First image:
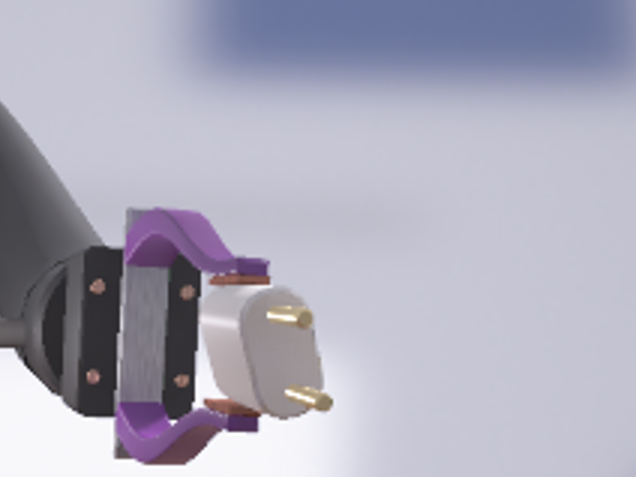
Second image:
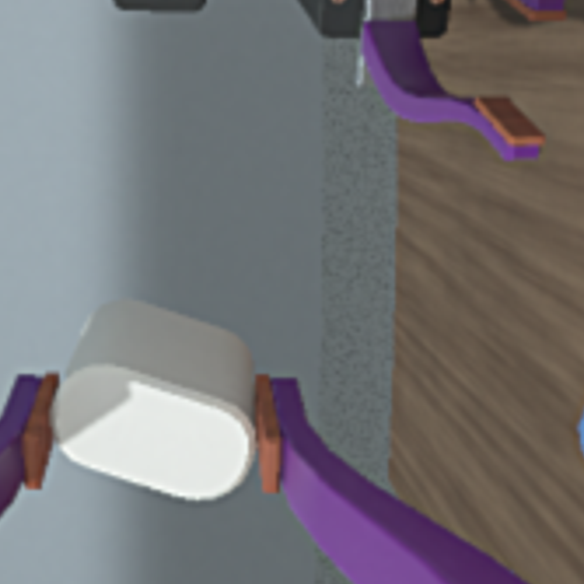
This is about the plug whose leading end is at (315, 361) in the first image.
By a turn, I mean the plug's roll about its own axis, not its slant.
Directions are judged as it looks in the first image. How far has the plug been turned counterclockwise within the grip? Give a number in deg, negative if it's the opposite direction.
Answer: +19

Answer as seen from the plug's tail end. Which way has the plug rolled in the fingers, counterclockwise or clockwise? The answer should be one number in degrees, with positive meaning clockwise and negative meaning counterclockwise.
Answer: +19

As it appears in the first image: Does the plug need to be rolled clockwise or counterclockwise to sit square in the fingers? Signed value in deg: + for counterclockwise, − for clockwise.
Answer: -19
